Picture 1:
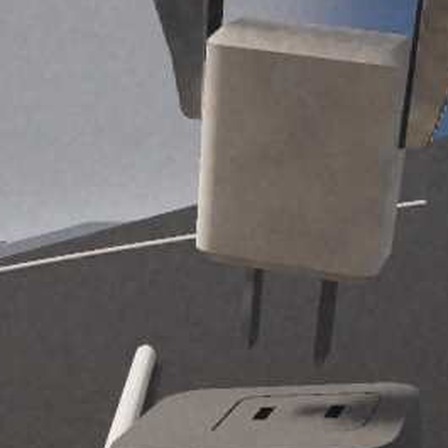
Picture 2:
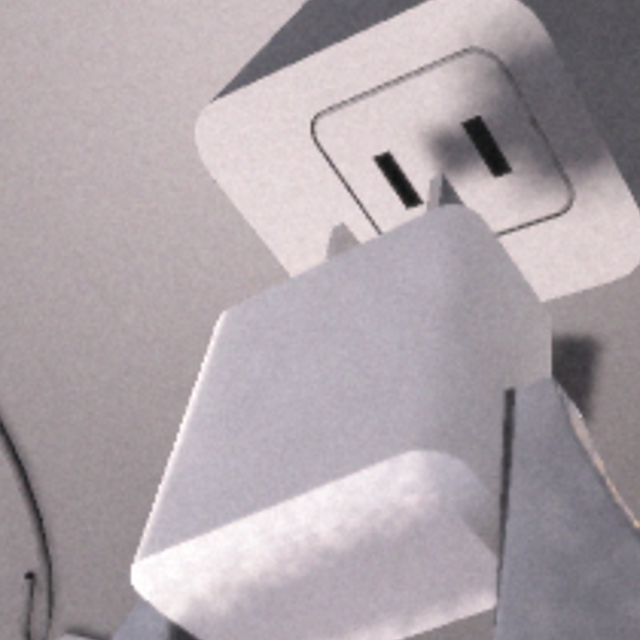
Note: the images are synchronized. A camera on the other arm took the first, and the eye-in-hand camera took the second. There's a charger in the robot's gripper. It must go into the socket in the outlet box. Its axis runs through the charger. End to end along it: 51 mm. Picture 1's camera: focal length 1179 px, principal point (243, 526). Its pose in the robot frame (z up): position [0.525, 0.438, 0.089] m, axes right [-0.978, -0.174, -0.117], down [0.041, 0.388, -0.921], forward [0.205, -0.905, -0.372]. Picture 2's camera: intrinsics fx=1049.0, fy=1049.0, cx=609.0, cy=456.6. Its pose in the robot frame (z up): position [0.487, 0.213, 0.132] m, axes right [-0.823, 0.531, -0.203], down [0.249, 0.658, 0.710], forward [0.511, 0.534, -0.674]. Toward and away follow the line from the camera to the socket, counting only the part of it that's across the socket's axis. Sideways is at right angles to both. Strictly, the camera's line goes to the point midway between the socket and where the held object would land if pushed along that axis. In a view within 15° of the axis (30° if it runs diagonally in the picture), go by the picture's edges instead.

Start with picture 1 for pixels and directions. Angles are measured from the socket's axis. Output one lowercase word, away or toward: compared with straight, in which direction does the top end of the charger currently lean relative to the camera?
toward

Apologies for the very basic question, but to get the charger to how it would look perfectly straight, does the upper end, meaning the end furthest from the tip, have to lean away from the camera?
Yes

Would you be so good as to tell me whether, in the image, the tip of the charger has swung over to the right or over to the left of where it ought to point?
It has swung 11° over to the left.

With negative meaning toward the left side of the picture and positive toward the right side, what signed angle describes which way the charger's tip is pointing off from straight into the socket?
-11°

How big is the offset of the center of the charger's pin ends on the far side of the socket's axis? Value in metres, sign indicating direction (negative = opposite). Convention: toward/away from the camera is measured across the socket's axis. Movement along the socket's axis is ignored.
0.000
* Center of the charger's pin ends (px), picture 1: (284, 353)
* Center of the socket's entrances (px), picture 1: (298, 412)
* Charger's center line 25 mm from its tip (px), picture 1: (298, 205)
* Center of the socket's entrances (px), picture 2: (441, 164)
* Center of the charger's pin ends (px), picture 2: (403, 221)
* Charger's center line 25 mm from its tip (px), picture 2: (378, 372)
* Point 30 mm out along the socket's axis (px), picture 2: (344, 328)
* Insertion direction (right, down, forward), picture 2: [0.20, -0.71, 0.67]
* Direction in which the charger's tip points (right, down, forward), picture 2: [-0.04, -0.72, 0.70]
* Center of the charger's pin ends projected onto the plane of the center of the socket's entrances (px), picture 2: (434, 170)
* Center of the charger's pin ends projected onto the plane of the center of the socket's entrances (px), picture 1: (290, 413)

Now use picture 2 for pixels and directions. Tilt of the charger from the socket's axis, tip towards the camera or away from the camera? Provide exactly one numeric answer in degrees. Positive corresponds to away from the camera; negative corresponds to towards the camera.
+8

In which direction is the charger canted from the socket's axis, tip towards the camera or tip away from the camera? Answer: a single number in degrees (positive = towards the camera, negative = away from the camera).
-8
